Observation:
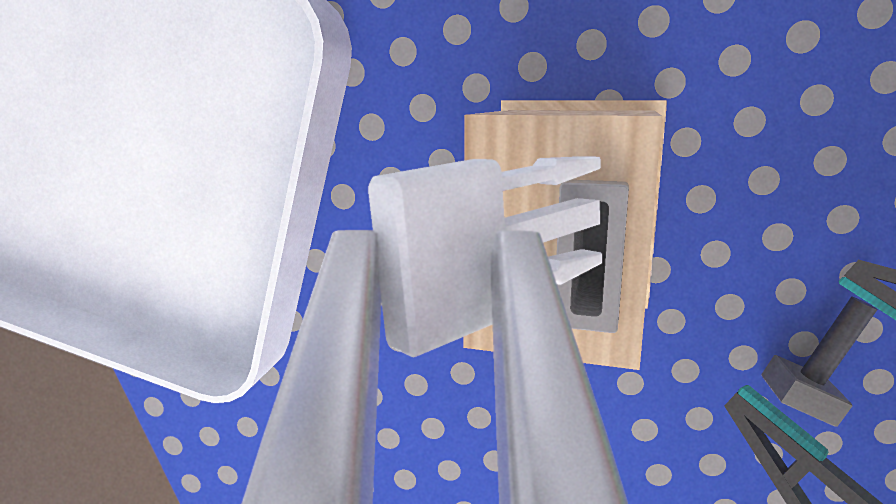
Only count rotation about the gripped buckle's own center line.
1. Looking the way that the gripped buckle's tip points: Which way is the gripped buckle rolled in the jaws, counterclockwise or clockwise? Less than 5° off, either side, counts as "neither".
Counterclockwise

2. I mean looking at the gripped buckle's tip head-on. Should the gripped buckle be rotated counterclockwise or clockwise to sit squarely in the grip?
Counterclockwise

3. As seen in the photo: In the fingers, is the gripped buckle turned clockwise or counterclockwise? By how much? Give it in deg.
8.3° counterclockwise

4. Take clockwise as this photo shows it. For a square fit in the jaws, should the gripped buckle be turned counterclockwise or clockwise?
Clockwise
